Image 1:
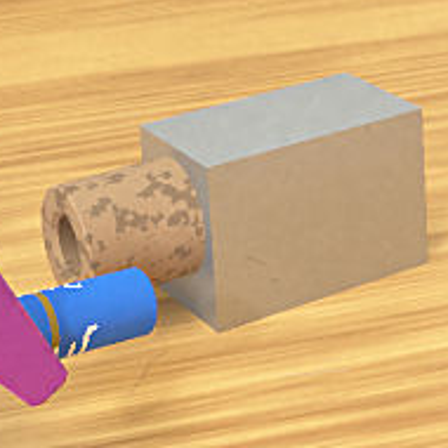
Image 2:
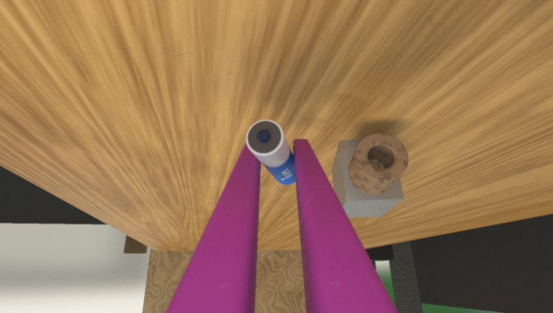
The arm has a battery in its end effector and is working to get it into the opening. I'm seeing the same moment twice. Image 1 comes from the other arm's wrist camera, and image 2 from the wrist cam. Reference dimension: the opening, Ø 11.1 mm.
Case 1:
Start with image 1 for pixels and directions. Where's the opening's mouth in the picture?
(65, 247)
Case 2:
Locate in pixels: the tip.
(141, 300)
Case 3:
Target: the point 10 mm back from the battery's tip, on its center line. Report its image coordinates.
(84, 315)
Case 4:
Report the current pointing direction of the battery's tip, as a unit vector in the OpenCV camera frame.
[0.78, -0.08, 0.62]
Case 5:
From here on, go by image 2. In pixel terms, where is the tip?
(286, 172)
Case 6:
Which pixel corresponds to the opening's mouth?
(381, 156)
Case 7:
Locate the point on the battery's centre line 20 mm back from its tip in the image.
(278, 159)
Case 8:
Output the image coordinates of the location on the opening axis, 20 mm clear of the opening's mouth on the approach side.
(394, 135)
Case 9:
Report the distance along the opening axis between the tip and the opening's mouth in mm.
4.1 mm
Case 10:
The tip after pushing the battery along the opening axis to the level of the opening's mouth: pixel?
(287, 175)
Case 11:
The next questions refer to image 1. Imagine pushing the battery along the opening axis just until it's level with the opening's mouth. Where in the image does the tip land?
(164, 293)
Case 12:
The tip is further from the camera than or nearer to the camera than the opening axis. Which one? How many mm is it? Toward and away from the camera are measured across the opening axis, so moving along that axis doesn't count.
Nearer, 38.8 mm
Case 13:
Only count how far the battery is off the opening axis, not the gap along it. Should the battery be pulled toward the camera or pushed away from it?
pushed
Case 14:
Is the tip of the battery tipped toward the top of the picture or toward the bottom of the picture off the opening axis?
Down
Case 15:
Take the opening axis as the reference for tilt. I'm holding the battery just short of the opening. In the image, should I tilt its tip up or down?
Up
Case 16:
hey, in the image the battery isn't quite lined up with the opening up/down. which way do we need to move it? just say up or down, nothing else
up
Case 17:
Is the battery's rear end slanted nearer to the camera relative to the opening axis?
Yes
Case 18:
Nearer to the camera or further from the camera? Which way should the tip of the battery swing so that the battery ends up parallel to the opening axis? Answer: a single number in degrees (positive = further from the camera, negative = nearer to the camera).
-7
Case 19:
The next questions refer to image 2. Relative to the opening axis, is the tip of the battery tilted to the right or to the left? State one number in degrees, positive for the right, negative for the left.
3
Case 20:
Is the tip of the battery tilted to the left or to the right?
The tip is tilted to the right.
